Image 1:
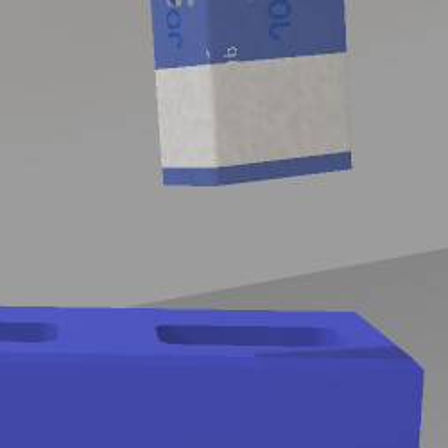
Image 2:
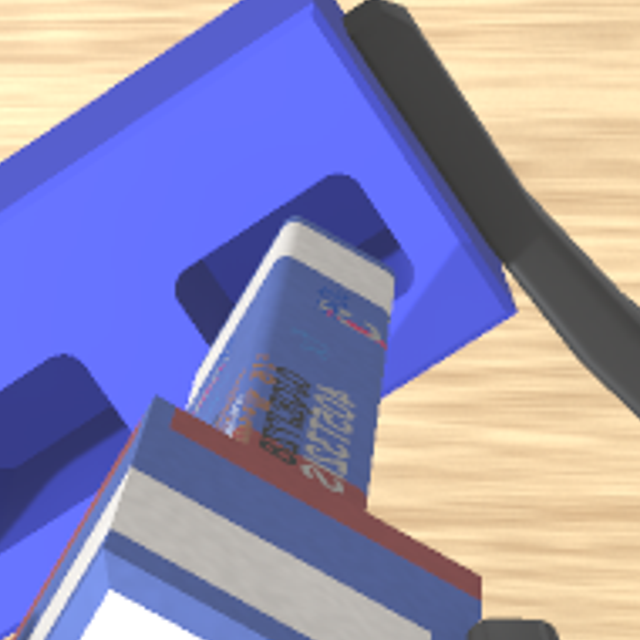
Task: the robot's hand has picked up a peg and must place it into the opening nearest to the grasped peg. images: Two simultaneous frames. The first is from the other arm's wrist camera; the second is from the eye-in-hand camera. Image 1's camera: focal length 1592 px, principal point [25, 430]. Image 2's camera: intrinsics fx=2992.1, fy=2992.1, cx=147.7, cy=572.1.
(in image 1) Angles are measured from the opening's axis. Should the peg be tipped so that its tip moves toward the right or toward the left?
Its tip should move toward the left.

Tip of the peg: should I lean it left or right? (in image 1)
Left.

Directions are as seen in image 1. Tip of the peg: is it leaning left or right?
Right.
